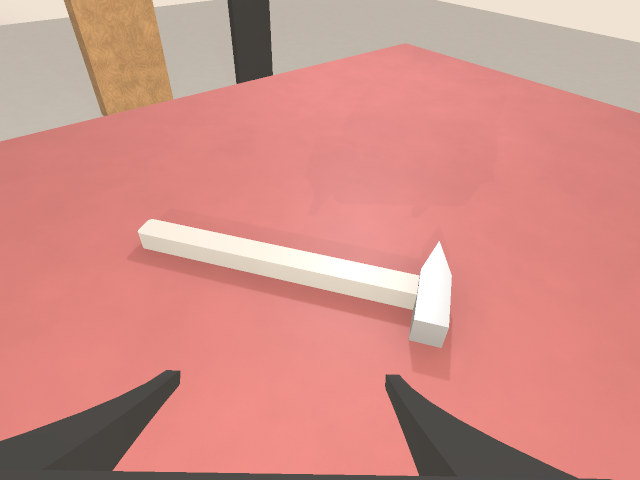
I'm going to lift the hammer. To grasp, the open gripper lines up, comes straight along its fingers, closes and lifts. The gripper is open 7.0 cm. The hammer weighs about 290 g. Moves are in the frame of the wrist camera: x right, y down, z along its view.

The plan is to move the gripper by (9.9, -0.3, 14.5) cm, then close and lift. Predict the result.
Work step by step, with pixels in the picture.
Open fingertips: (393, 302) and (493, 304)
Their height above the table: 1.1 cm
Way in: clear.
The fingers overlap it by 1.9 cm from their tips.
Width at the pads: 2.4 cm
Once gripped, the pads press on it head-on.
Weight: about 290 g
Center of mass: (406, 290)
The pads can hold that.
Answer: It's held firmly, and lifts cleanly.

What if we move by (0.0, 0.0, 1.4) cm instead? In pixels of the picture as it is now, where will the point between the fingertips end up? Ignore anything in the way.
(286, 366)

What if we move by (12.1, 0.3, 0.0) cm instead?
(636, 388)

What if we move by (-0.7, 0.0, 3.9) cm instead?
(275, 348)

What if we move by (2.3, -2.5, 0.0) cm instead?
(351, 305)
